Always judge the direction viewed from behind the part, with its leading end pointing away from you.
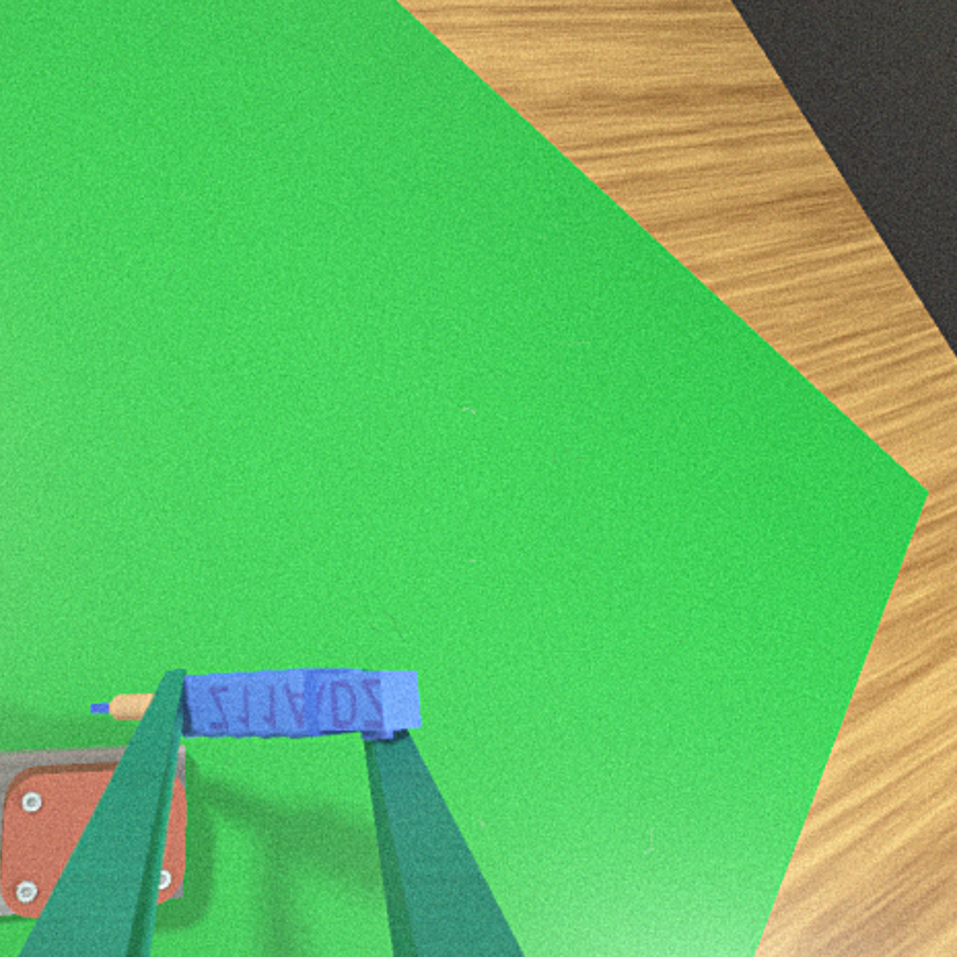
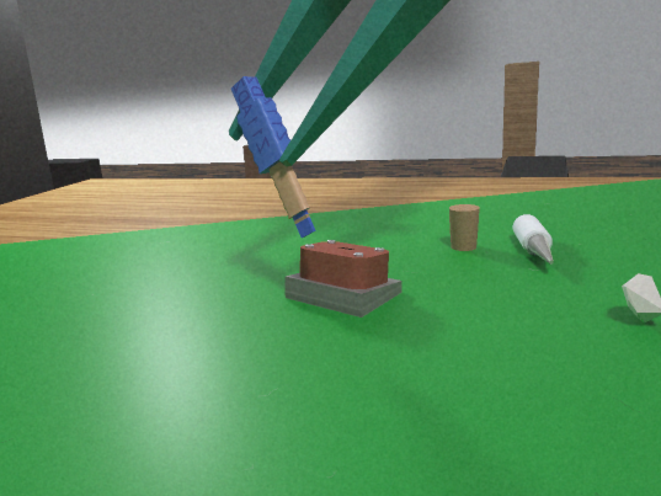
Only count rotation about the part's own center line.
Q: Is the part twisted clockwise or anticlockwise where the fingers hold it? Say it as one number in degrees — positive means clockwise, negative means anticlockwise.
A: -3
